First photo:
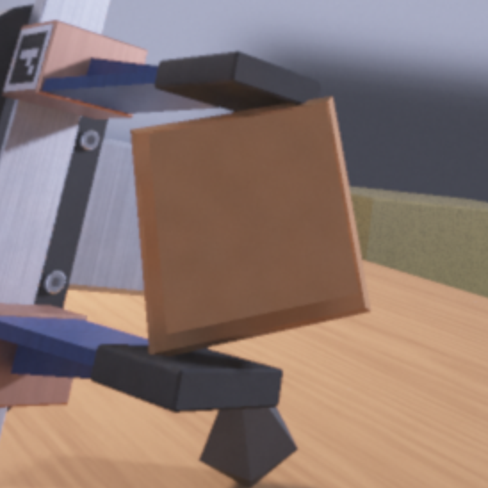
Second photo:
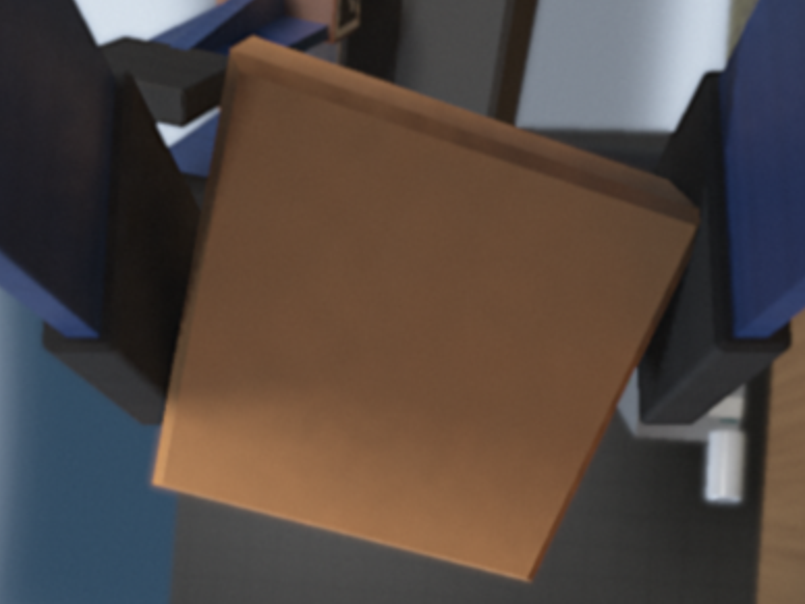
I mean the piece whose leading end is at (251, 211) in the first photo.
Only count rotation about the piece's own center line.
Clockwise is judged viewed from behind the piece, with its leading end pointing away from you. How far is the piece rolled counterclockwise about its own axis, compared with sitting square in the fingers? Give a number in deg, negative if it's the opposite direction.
-18
